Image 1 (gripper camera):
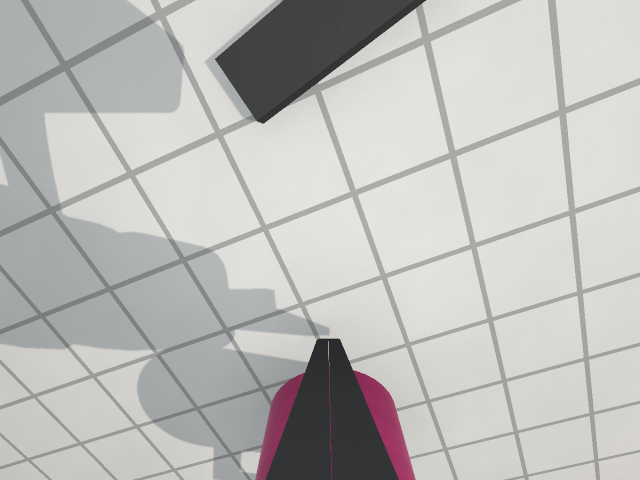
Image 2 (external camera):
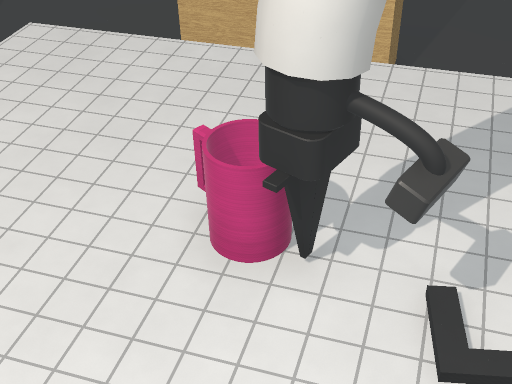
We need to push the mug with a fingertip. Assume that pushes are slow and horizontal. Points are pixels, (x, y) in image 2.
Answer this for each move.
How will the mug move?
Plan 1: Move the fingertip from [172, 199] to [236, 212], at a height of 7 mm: It slides, and turns clockwise by about 25° (seen from above).
